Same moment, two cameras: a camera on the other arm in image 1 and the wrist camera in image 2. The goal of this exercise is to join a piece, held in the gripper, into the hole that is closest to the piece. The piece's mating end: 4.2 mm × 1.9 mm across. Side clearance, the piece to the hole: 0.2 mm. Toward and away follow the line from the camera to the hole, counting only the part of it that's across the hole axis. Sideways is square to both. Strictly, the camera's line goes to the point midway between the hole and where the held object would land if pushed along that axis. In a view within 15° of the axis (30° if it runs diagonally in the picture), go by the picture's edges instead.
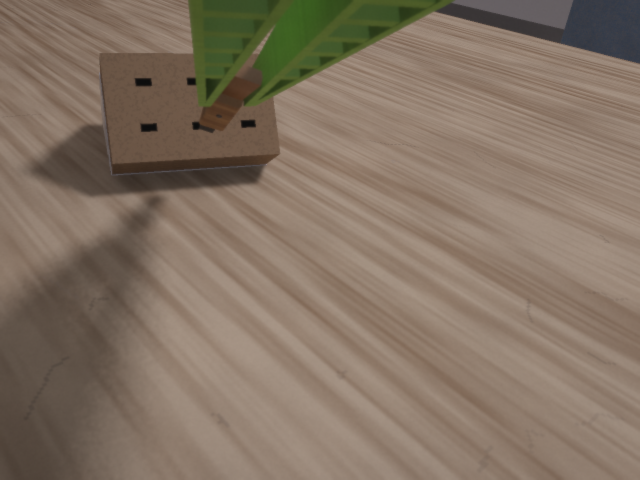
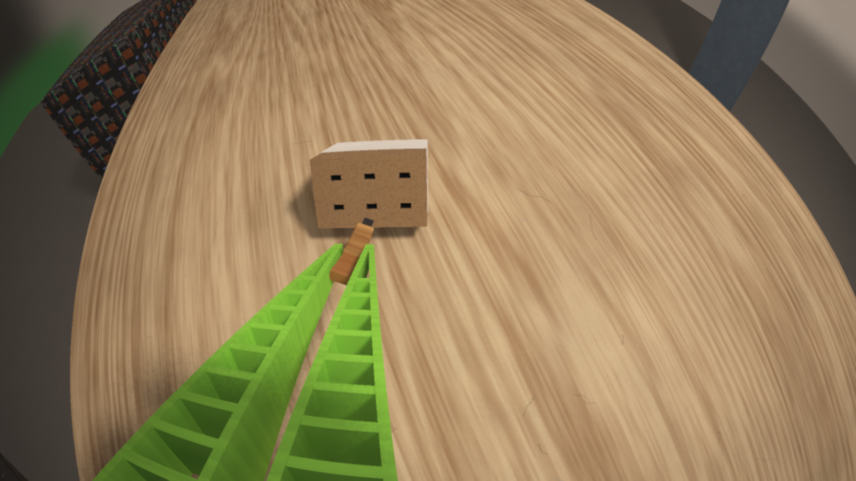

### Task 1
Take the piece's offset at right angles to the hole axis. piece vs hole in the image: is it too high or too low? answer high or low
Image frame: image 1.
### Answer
low
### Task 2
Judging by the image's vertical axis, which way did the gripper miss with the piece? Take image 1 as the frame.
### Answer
Down
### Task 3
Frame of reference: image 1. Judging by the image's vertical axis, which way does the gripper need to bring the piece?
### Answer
Up
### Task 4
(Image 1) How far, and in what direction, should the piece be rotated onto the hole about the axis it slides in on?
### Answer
21 degrees counterclockwise
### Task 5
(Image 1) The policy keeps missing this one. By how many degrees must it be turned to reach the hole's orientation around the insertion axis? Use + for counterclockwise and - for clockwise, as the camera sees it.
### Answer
21°
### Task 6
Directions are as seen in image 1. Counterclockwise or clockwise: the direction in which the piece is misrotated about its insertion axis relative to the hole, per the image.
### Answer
clockwise
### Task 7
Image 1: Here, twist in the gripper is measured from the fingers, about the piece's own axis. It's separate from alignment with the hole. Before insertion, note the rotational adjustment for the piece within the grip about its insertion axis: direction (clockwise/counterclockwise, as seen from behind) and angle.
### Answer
Counterclockwise, 20°
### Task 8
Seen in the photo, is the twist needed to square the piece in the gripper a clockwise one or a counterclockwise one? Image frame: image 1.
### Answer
It's a counterclockwise twist.
